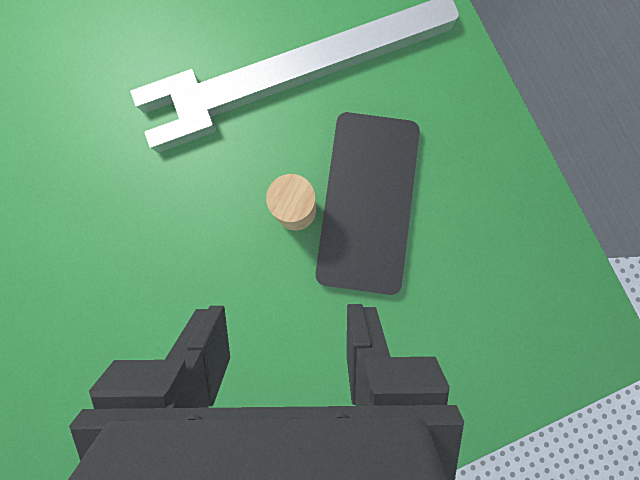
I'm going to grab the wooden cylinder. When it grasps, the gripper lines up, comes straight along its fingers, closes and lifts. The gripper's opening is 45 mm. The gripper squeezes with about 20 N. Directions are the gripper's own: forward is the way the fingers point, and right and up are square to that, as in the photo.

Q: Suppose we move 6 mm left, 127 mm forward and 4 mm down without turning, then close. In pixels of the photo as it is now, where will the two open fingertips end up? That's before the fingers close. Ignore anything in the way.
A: (262, 234) and (325, 233)

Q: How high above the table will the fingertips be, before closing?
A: 56 mm

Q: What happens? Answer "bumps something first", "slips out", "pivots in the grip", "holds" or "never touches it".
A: never touches it
